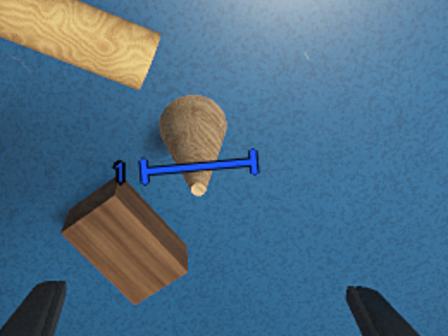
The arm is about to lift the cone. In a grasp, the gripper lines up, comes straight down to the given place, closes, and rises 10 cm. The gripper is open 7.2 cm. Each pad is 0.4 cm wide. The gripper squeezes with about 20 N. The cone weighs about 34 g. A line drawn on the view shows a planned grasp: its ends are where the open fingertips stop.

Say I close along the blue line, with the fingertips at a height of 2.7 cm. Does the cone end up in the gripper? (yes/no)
no
